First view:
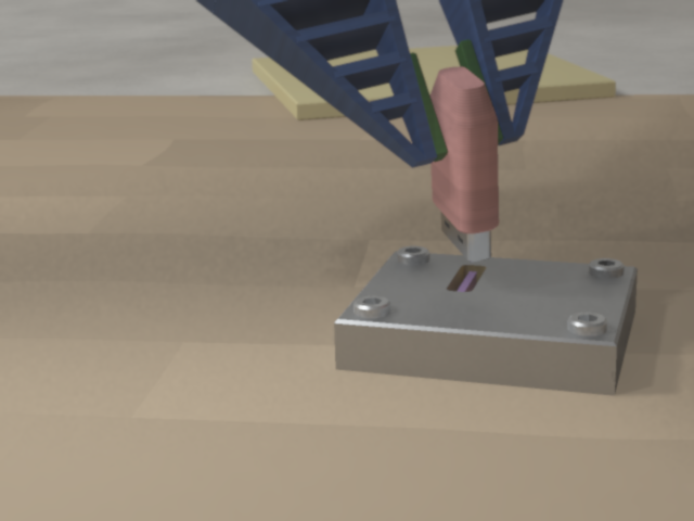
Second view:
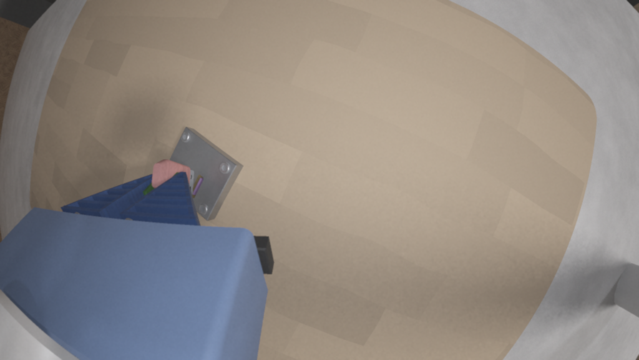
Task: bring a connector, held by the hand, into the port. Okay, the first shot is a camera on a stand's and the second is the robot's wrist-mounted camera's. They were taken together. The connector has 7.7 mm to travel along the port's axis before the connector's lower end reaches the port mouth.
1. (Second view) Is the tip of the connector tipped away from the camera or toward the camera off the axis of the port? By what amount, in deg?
Away, 5 deg
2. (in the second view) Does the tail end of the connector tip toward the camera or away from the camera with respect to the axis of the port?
Toward
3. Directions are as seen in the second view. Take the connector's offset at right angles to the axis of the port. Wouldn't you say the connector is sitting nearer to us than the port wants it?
Yes
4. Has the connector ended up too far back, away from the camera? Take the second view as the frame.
No
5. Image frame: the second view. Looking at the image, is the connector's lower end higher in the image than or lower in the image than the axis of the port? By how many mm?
Higher, 2.2 mm
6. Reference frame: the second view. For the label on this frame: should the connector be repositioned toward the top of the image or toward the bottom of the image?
Bottom
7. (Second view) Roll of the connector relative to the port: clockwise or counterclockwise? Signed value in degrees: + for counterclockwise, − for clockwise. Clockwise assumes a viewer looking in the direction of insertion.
33
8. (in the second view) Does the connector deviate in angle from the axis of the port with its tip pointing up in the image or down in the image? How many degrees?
Down, 8 deg
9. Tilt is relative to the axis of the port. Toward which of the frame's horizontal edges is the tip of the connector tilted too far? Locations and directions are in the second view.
Toward the bottom edge
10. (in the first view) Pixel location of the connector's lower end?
(465, 243)
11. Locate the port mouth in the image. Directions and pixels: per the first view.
(466, 277)
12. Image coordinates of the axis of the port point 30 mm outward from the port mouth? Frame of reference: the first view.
(467, 124)
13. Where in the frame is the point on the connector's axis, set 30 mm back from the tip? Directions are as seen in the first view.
(461, 93)
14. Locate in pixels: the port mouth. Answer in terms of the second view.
(196, 186)
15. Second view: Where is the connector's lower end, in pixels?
(190, 183)
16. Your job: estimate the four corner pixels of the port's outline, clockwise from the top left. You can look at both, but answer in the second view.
(199, 173), (204, 178), (194, 198), (189, 194)
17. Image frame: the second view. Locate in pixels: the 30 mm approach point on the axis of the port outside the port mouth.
(164, 188)
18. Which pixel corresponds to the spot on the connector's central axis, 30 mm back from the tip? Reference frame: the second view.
(159, 176)
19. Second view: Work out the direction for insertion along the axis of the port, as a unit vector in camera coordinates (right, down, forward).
[0.15, -0.01, 0.99]
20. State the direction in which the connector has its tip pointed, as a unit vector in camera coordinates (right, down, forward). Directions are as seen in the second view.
[0.07, 0.13, 0.99]
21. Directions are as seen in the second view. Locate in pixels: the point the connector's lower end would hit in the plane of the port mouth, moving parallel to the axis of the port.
(197, 183)
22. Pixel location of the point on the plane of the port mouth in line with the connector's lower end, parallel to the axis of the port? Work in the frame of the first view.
(465, 282)
